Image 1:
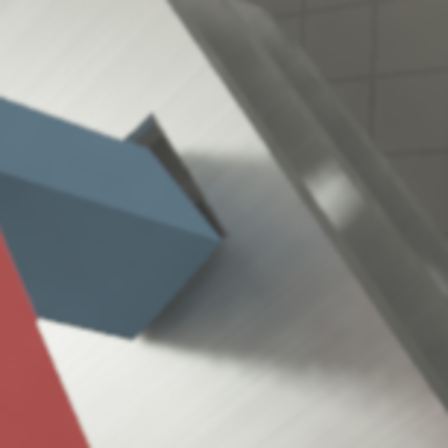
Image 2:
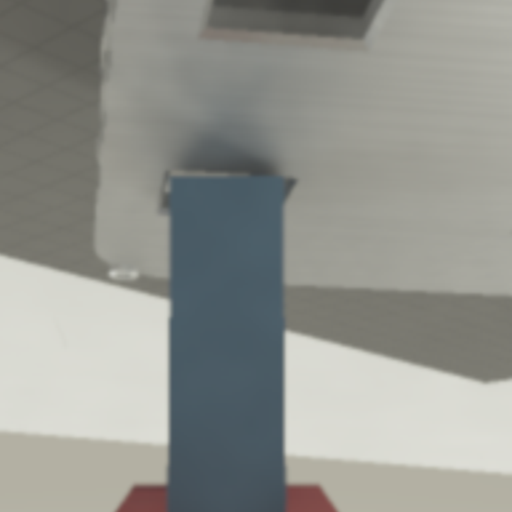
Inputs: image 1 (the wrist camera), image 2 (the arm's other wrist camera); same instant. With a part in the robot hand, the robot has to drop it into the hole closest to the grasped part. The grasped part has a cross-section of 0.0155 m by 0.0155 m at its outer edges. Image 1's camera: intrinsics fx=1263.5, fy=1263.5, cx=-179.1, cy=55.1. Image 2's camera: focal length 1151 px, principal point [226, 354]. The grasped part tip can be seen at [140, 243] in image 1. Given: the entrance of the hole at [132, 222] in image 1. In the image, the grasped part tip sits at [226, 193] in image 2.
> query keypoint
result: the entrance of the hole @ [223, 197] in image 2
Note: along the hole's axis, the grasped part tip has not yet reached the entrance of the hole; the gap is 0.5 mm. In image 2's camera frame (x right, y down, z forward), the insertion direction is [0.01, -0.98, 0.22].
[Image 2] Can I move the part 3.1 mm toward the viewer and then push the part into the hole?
No. That move goes the wrong way. Tilt the part's rear end 2 deg toward the viewer, pivoting on its leading end. Turn it 8 deg clockwise, as seen from its rear end. Move the part 3.1 mm away from the viewer. Then slide it straight in.
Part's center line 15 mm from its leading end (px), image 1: [46, 215]
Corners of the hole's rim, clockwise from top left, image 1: [54, 211], [150, 120], [220, 235], [113, 327]
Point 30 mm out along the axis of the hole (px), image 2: [221, 400]
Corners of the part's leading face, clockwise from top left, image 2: [169, 175], [283, 175], [278, 209], [174, 209]
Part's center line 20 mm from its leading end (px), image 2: [226, 330]
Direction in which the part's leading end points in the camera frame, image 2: [0.00, -0.98, 0.18]
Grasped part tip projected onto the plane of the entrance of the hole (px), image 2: [226, 190]
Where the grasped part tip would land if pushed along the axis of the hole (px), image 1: [143, 244]
